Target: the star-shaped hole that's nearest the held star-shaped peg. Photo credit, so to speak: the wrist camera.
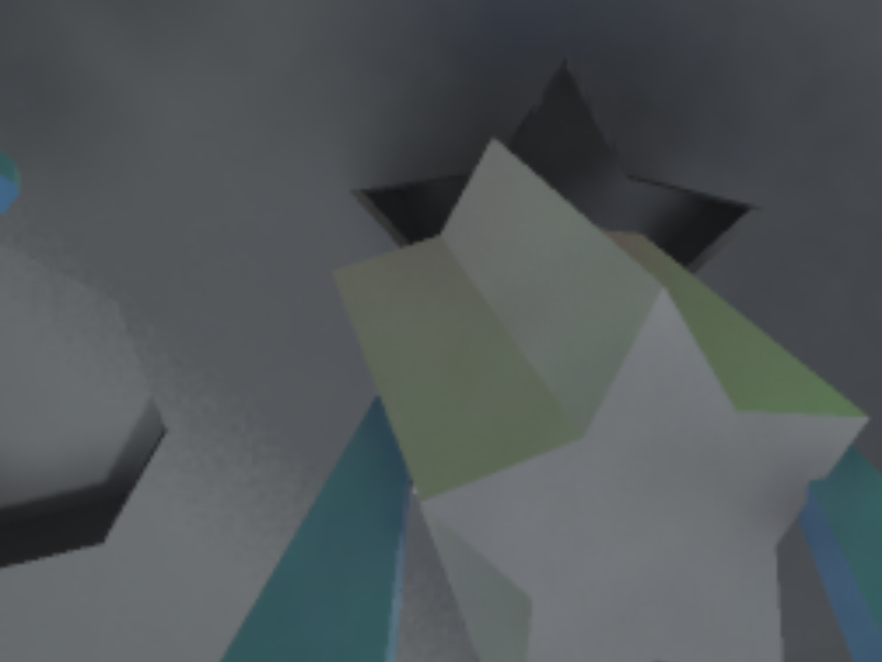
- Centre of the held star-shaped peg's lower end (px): (493, 302)
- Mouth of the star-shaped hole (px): (554, 262)
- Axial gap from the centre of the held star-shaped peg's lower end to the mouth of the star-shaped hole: 7 mm
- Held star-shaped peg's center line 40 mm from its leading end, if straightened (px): (498, 518)
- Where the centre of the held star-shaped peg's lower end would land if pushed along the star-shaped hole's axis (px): (492, 276)
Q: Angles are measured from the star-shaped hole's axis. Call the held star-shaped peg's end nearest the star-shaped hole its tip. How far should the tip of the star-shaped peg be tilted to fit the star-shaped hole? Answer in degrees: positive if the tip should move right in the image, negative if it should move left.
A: +17°
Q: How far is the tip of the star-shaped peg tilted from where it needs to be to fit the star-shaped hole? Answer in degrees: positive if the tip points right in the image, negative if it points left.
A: -17°
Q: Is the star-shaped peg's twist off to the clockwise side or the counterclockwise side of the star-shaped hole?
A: counterclockwise
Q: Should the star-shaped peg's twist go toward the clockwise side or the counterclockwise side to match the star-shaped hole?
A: clockwise
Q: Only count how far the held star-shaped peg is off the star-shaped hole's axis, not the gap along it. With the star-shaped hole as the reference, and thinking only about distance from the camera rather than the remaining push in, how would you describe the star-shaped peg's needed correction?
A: Closer to the camera
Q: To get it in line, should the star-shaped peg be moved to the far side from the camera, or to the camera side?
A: To the camera side, 1 mm.
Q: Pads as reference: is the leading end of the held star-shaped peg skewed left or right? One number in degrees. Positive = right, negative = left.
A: -17
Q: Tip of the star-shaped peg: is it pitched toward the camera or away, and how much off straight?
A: Away, 4°
